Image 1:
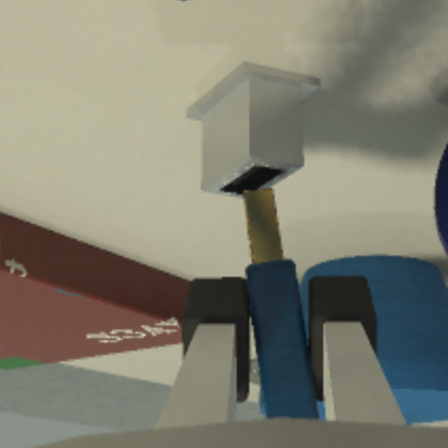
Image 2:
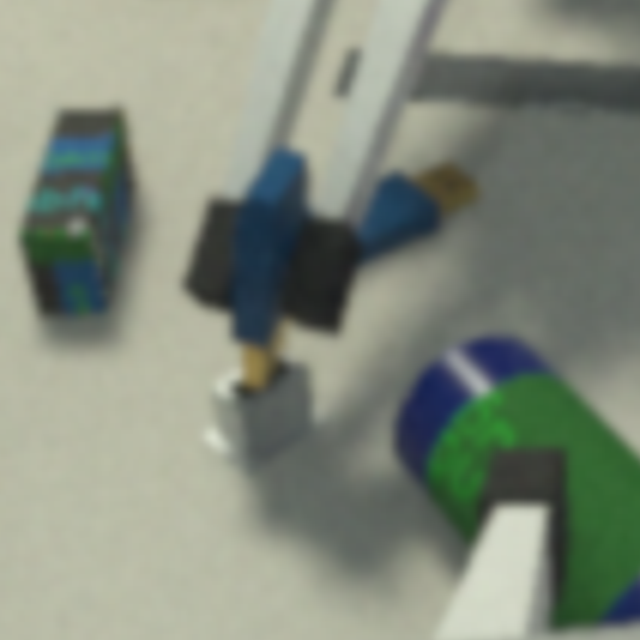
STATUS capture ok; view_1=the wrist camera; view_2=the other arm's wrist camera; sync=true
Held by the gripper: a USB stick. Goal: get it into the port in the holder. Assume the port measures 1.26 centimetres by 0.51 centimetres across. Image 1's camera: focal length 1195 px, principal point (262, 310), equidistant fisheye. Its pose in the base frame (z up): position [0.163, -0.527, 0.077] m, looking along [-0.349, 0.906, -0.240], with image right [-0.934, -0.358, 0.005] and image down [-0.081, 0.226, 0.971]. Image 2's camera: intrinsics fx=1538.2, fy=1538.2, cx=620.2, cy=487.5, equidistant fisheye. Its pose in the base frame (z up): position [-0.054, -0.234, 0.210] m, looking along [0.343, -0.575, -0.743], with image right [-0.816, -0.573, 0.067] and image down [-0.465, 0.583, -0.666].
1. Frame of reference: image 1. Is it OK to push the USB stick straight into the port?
No. Swing the USB stick's tail end 8° left, pivoting on its tip. Roll it 29° clockwise, as seen from its tail end. Move the USB stick 1 mm left. Then push it straight in.
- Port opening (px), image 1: (251, 180)
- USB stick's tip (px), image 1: (258, 203)
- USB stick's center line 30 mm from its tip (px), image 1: (287, 396)
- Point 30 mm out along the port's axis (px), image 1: (251, 374)
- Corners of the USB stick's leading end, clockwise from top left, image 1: (242, 191), (273, 186), (273, 214), (245, 218)
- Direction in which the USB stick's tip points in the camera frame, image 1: [-0.14, -0.96, 0.26]
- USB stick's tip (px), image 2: (263, 363)
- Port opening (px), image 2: (260, 376)
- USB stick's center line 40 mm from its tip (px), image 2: (274, 191)
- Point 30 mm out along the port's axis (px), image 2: (243, 250)
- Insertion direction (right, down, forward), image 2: [-0.07, 0.67, 0.74]
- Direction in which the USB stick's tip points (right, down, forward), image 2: [-0.20, 0.65, 0.74]
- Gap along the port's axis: 4 mm
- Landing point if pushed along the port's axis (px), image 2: (265, 378)
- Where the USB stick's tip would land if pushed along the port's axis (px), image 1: (258, 180)
